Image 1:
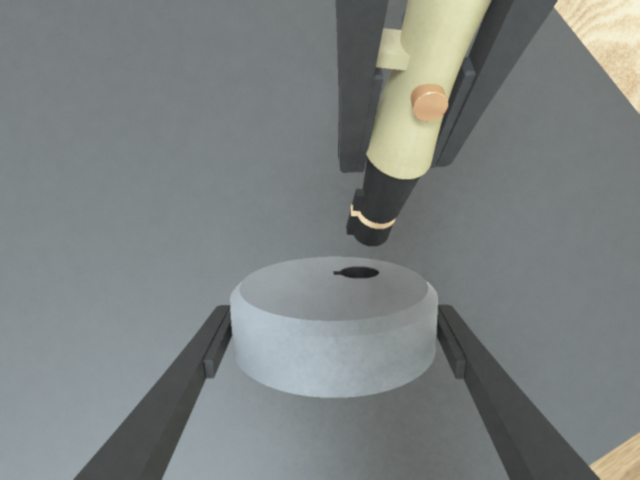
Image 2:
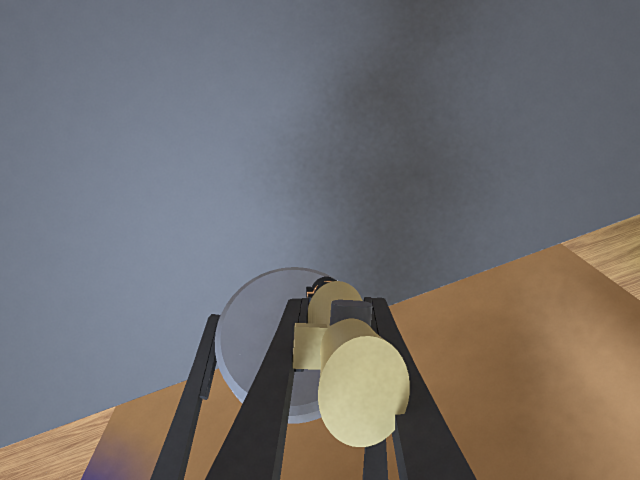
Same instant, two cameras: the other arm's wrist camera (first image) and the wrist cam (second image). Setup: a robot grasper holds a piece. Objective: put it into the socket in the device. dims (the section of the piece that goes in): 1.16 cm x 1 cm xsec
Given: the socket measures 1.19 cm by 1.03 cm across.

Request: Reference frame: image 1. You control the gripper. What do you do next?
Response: Swing the piece's tail end 11 degrees left and 37 degrees away from the camera, pivoting on its tip. Shift the piece 2.8 mm left and 3.8 mm toward the camera. Then slide it straight in.
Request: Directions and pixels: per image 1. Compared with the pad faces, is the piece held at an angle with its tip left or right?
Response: left
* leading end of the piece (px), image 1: x=369, y=232
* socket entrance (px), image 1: x=359, y=272
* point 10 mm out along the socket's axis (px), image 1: x=359, y=236
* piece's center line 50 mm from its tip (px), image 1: x=426, y=63
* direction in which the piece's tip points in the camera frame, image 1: [-0.12, 0.62, 0.78]
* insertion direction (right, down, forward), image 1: [0.02, 0.97, 0.24]
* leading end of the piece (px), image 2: x=326, y=291
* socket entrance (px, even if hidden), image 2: x=315, y=312
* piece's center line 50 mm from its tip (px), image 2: x=346, y=344
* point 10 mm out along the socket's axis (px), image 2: x=315, y=300
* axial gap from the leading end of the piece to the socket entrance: 10.0 mm
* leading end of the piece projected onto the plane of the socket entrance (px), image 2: x=325, y=303
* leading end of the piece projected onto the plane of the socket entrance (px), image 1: x=369, y=268
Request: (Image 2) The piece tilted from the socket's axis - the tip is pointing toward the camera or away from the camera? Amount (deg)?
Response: away, 38 degrees
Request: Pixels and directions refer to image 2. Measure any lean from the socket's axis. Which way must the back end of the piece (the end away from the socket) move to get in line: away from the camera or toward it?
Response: Away from the camera
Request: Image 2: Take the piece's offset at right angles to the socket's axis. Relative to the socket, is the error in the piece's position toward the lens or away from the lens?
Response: Away from the lens
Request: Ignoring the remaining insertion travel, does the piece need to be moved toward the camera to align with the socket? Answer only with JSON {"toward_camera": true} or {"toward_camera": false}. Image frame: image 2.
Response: {"toward_camera": true}
